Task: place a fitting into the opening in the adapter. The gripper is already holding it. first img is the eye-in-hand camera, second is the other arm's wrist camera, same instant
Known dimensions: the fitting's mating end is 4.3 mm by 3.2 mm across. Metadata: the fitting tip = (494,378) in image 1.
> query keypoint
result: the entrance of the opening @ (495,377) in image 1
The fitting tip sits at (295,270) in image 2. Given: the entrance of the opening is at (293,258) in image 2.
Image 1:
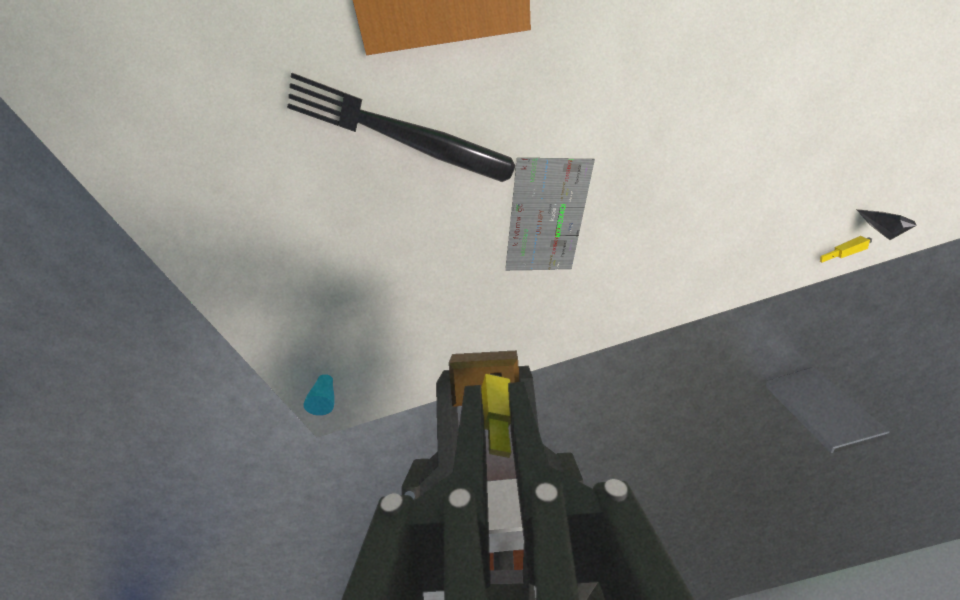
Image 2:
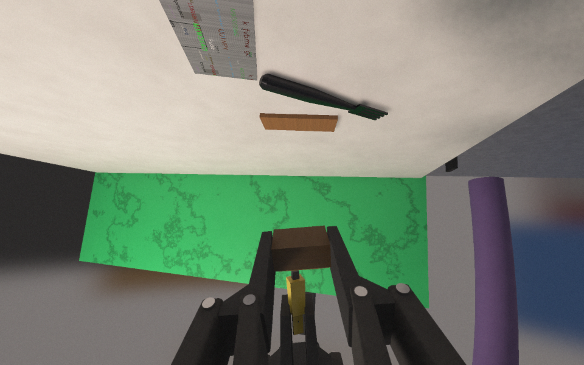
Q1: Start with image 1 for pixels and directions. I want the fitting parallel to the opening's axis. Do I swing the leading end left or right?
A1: right
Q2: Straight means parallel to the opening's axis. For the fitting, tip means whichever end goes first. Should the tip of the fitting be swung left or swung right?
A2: It should be swung right.
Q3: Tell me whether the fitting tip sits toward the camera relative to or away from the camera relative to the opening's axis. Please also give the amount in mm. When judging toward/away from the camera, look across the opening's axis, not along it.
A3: toward, 3.5 mm
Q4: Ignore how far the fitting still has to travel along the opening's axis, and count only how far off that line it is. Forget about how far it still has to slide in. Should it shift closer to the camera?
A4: No
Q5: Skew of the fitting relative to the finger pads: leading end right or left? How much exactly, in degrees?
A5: 0°
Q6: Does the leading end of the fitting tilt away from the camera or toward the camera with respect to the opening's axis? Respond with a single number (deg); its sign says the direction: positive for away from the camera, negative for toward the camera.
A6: -14
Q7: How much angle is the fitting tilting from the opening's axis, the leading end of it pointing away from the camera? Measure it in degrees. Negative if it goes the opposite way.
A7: -14
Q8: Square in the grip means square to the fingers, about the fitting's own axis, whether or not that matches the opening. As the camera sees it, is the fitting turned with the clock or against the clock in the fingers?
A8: with
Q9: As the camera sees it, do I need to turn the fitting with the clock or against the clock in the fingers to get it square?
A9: against
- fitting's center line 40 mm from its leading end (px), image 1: (500,451)
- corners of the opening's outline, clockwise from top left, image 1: (489,373), (501,372), (501,381), (490,381)
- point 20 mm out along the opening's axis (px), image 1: (495,394)
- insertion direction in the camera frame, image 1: [0.05, -0.14, 0.99]
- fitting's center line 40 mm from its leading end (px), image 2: (298,331)
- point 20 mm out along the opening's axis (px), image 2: (295,285)
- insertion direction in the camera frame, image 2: [-0.09, -0.94, -0.32]
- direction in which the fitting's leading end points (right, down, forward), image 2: [-0.05, -1.00, -0.08]
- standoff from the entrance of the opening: 11.9 mm
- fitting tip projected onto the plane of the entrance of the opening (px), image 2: (293,254)
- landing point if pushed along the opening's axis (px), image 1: (494,369)
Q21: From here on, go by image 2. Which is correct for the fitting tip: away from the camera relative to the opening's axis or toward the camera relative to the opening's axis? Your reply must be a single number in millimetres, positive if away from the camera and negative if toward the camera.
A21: 3.5
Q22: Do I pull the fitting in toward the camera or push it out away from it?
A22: Pull it in toward the camera, 3.5 mm.
